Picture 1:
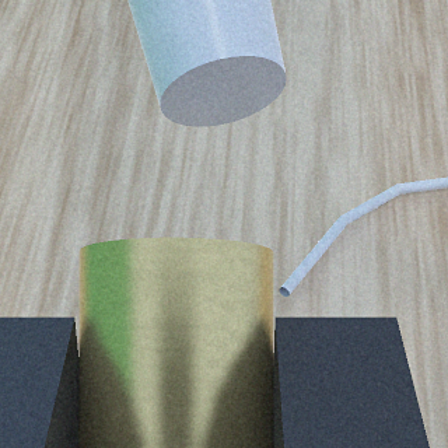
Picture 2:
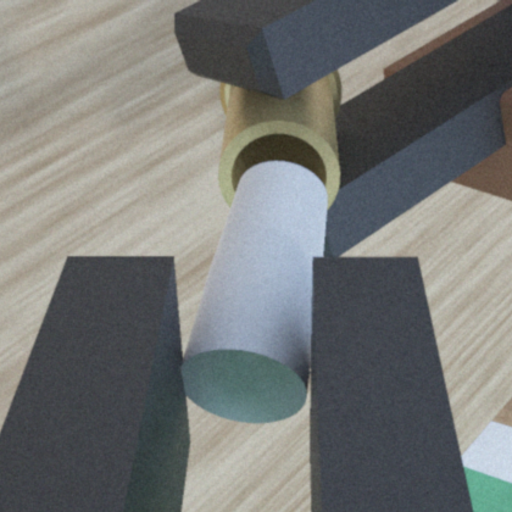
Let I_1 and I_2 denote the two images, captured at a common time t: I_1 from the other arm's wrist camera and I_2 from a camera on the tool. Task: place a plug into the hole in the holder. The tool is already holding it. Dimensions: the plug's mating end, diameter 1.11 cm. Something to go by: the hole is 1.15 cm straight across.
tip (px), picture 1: (223, 93)
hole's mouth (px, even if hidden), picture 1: (176, 252)
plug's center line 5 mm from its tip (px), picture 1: (208, 35)
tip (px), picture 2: (282, 195)
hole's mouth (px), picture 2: (279, 178)
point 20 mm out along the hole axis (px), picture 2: (277, 267)
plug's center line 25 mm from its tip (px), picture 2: (242, 387)
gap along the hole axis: 1.17 cm
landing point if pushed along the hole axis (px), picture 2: (283, 148)
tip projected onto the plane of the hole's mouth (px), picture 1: (223, 249)
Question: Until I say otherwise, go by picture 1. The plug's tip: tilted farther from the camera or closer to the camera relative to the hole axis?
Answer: closer
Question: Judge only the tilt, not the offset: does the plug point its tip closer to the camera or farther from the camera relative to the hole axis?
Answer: closer
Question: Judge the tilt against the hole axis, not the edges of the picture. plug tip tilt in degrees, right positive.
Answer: 13
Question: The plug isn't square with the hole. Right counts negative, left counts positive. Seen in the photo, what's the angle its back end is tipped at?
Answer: 13°
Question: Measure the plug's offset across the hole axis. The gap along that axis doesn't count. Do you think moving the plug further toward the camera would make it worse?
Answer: Yes
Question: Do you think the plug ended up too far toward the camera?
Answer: Yes
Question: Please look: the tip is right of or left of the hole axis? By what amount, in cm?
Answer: right, 0.35 cm
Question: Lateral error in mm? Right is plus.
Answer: 3.5 mm
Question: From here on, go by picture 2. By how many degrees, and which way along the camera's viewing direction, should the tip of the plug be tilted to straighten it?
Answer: 16° away from the camera
